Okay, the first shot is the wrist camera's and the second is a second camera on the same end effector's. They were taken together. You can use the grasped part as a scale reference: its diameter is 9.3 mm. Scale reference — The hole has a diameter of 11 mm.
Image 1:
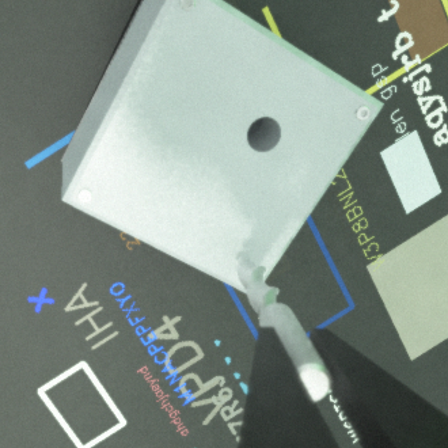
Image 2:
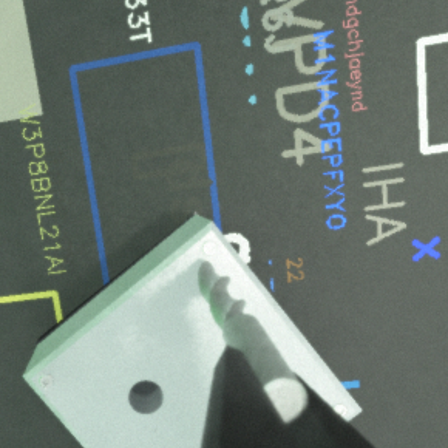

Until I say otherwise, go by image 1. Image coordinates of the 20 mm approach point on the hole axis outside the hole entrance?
(280, 149)
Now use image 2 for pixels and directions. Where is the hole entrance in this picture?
(145, 397)
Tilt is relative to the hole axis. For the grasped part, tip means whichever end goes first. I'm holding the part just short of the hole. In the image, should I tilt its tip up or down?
Down
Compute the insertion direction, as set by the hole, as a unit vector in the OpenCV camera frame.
[0.05, -0.23, 0.97]
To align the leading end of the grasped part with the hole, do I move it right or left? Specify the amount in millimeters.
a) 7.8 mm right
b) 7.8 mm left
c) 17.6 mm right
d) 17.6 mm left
d
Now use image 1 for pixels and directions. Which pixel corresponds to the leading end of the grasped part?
(248, 266)
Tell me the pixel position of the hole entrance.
(264, 134)
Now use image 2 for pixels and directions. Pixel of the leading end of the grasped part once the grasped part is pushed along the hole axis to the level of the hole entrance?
(207, 272)
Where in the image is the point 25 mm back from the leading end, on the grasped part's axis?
(222, 298)
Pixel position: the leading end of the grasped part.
(209, 274)
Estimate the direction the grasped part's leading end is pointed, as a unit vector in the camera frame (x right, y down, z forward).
[0.01, -0.37, 0.93]
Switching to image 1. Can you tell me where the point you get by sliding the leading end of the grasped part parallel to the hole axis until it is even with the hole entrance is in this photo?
(245, 261)
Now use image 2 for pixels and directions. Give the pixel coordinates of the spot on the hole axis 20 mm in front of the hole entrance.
(148, 415)
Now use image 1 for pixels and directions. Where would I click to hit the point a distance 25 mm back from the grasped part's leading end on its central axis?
(260, 288)
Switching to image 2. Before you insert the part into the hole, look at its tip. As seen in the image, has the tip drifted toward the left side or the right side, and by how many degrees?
The left side, 2 degrees
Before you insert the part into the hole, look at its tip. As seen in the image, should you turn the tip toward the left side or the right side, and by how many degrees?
The right side, 2 degrees
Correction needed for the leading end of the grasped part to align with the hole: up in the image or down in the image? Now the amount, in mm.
38.7 mm down
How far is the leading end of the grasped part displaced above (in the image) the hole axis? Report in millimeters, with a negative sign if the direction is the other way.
38.7
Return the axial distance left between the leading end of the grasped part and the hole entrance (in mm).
4.7
